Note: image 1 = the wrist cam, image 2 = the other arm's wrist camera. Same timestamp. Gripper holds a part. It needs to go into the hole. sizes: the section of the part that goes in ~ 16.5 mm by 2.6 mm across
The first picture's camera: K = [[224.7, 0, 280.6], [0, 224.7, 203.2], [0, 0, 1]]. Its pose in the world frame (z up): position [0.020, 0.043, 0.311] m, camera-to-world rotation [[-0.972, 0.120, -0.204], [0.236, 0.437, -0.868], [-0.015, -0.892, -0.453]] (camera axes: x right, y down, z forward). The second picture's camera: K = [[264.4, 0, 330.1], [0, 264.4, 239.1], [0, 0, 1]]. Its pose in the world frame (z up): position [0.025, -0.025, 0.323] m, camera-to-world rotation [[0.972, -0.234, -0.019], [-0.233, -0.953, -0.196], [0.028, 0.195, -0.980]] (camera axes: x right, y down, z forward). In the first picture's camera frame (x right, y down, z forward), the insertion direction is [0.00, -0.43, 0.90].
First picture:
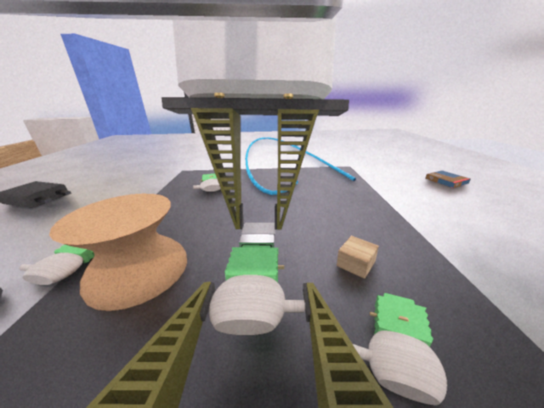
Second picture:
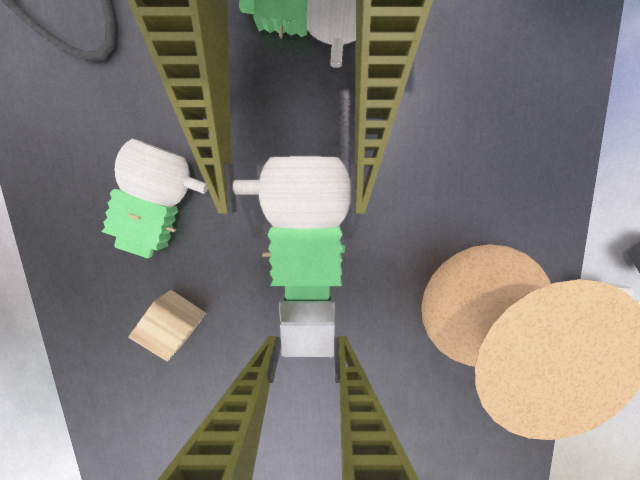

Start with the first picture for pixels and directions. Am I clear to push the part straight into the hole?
Yes. It's lined up and straight, so push it straight in.
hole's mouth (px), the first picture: (256, 246)
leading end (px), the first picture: (256, 247)
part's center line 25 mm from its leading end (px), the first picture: (251, 278)
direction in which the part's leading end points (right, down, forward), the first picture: [-0.01, -0.43, 0.90]
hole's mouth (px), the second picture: (307, 298)
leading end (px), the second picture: (307, 297)
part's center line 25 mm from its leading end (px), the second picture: (306, 233)
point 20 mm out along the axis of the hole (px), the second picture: (306, 247)
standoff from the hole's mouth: 0 mm
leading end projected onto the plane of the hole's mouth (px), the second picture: (307, 298)
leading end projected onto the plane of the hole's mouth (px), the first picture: (256, 246)
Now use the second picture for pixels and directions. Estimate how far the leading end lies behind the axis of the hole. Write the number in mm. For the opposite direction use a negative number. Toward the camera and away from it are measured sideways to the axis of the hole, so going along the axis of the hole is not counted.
0
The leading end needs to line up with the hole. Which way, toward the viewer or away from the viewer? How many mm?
0 mm
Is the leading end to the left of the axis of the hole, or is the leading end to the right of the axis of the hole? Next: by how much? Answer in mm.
0 mm
